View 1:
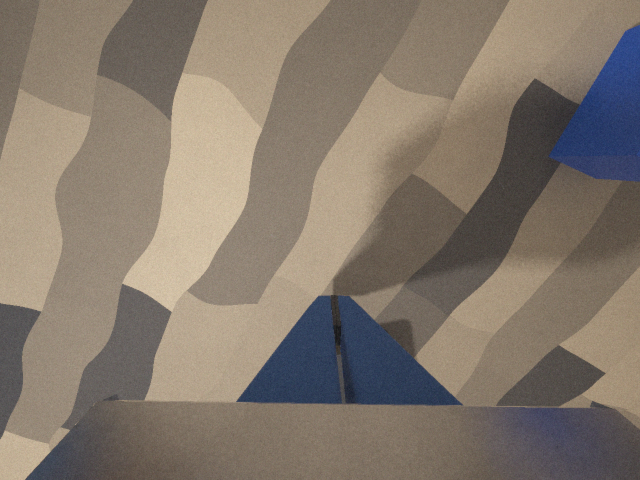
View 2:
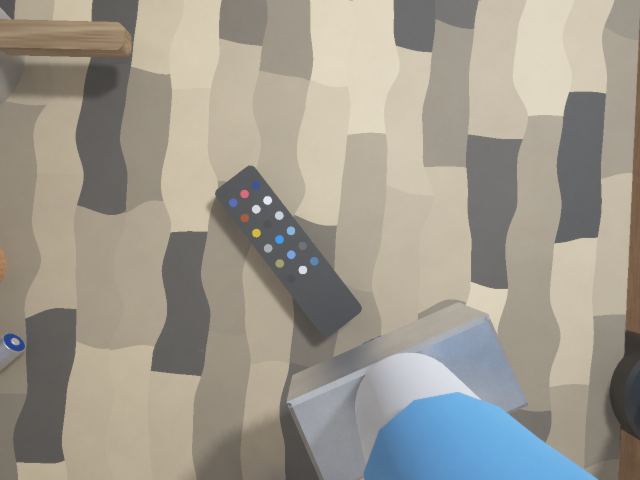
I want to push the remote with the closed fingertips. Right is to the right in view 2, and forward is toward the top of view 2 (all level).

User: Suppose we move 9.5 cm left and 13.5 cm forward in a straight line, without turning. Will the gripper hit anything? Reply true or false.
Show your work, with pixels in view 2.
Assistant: Path of the gripper's tip: (374, 345) to (262, 186)
Height above the table: 1.0 cm to 1.0 cm
After 2.2 cm, a finger hits the remote at (347, 321).
Answer: true
